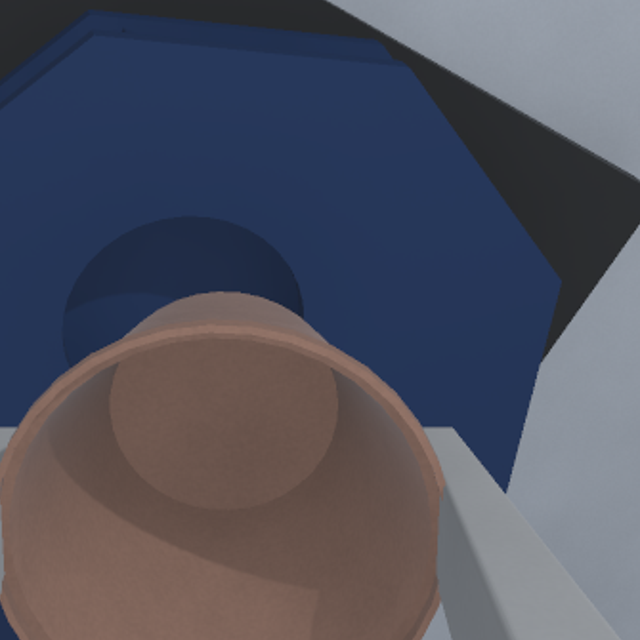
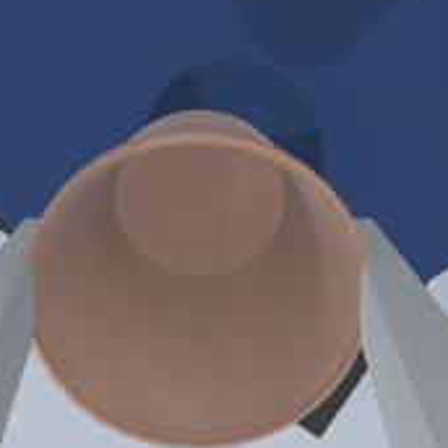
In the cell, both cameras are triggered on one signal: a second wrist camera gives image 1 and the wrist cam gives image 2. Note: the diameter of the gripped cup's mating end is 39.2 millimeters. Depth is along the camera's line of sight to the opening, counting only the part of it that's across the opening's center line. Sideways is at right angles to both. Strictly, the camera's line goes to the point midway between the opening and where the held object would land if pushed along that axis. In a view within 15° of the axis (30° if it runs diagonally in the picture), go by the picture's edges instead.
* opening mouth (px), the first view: (185, 328)
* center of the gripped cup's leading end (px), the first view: (224, 404)
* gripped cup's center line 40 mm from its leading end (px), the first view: (220, 535)
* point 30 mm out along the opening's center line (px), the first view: (206, 412)
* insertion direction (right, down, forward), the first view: [-0.16, -0.36, 0.92]
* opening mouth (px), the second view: (232, 150)
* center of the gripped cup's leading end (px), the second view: (199, 195)
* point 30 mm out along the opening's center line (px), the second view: (212, 183)
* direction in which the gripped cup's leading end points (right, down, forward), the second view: [0.00, -0.25, 0.97]
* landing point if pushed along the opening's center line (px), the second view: (221, 158)
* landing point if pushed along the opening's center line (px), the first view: (198, 316)
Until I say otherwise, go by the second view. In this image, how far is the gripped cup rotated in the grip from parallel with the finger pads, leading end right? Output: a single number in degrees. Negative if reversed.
0
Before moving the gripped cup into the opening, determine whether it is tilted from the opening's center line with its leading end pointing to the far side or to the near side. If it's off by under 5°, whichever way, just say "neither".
neither
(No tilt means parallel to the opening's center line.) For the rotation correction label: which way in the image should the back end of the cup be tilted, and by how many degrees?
Left, 12°
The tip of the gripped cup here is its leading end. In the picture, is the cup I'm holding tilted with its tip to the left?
Yes
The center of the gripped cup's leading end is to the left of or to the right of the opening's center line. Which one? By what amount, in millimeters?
left, 1.2 mm
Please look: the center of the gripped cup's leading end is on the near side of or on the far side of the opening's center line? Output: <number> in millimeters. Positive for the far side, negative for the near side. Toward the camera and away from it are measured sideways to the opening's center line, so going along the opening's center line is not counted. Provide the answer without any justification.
3.3
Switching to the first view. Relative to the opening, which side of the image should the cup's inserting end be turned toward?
Left
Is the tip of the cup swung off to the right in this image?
Yes.
